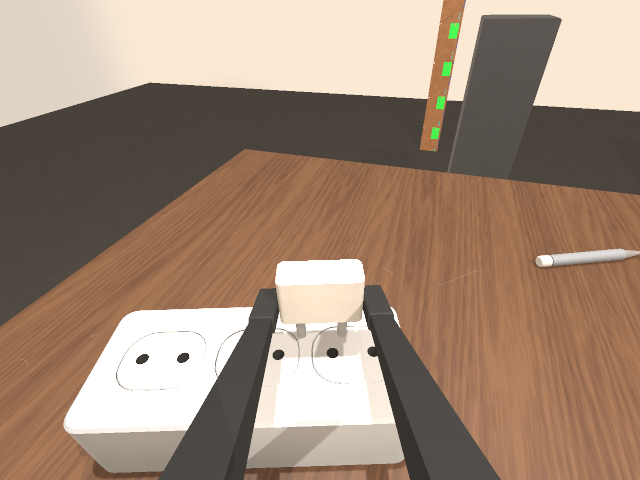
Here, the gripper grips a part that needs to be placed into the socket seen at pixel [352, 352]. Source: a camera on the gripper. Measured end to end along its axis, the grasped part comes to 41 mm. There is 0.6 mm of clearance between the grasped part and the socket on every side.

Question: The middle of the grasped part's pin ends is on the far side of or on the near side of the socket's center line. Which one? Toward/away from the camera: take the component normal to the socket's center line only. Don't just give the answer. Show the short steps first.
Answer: Tip at (321, 334), socket at (352, 352)
Gap along the axis ≈ 5.0 mm
Pushed straight in, it lands at (321, 341)
Its miss has a component of 10.0 px to the far side
Scale that way ≈ 1.79 px/mm
Offset = 10.0 / 1.79 = 5.6 mm
So: far side
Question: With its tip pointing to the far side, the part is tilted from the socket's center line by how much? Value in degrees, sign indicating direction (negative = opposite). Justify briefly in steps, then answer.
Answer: If it were straight, the part would be seen about 38° from end-on
It's seen about 38° from end-on
Its back end leans 38 - 38 = 0°
So: 0
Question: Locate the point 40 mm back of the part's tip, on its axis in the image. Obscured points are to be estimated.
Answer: (319, 271)
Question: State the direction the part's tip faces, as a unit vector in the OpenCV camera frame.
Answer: [0.02, 0.80, 0.59]
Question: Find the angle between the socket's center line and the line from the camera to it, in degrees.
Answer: 35 degrees
